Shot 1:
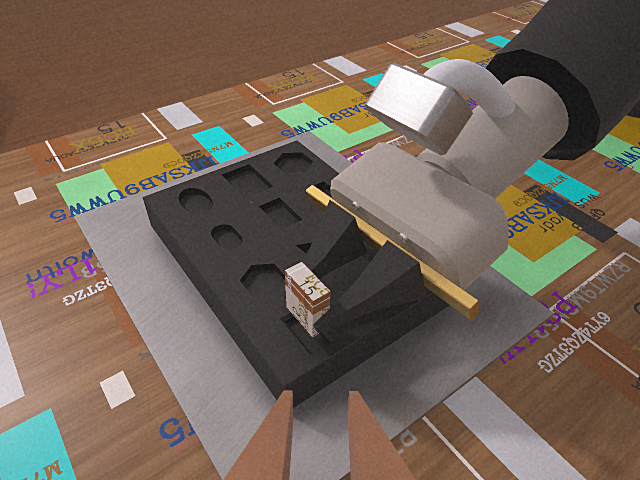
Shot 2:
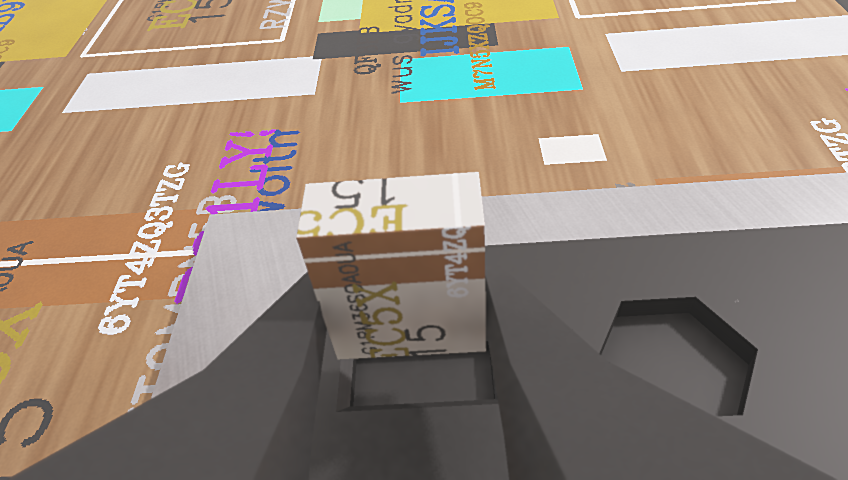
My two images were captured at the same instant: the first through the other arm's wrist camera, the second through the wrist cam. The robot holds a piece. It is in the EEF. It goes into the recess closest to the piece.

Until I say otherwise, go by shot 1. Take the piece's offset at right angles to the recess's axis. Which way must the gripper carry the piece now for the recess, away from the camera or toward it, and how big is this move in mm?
Away from the camera, 0.7 mm.
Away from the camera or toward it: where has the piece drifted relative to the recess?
Toward it
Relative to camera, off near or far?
Near
